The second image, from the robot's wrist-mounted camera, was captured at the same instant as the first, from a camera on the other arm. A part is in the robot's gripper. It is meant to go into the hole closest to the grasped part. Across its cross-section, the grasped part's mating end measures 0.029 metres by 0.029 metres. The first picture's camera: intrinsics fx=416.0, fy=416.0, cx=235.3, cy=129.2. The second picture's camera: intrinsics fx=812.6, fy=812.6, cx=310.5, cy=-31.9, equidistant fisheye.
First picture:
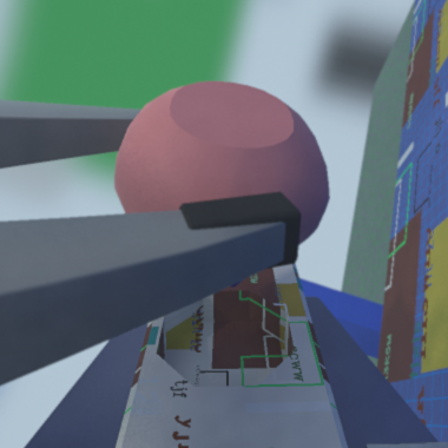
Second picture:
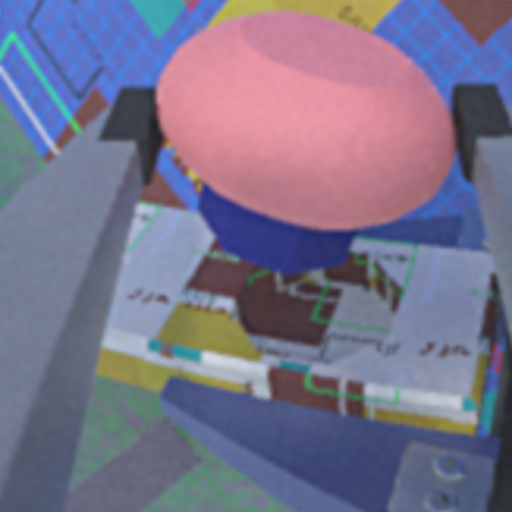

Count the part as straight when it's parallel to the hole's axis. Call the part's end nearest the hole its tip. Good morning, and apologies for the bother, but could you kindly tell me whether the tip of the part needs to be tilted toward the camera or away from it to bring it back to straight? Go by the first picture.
Toward
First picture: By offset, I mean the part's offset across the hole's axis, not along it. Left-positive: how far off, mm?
3.4 mm
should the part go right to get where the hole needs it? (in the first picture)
yes
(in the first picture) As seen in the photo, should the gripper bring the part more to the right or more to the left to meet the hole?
It should bring it more to the right.
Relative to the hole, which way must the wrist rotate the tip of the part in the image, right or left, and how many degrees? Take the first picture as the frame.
Right, 8 degrees
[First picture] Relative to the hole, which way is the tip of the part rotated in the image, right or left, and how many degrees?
Left, 8 degrees
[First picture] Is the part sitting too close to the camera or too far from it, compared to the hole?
Too far
